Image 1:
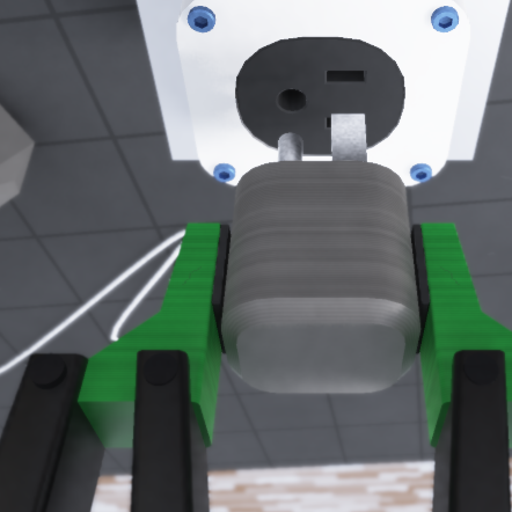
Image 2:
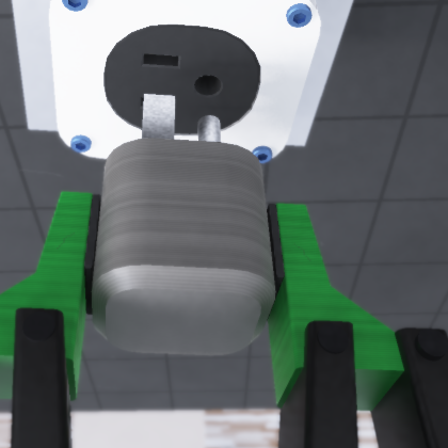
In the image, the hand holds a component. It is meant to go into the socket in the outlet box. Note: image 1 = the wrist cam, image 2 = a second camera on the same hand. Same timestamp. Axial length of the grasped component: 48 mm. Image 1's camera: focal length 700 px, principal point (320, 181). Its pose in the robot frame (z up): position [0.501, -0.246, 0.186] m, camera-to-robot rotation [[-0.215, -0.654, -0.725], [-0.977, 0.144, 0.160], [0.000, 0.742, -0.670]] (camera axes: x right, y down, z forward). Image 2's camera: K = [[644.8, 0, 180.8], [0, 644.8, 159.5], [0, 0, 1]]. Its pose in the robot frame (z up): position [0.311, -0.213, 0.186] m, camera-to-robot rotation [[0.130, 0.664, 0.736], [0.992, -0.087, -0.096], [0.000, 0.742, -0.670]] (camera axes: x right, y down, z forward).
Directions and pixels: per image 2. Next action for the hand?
It's lined up and straight, so guide it straight in.
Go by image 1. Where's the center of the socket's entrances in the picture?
(320, 101)
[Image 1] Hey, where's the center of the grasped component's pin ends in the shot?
(320, 139)
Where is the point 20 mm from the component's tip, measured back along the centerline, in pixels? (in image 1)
(320, 218)
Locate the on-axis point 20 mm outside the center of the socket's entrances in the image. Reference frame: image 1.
(320, 172)
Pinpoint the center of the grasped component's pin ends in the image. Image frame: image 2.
(181, 119)
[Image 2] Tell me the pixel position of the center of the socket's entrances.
(181, 84)
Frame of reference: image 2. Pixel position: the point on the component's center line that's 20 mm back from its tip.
(181, 192)
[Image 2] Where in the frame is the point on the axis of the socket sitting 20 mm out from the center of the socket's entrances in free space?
(181, 149)
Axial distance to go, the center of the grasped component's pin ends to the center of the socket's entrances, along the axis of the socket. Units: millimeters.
11.3 mm
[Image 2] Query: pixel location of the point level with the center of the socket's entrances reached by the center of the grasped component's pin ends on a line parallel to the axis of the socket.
(181, 84)
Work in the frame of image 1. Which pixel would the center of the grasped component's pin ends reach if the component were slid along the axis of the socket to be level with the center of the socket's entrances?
(320, 101)
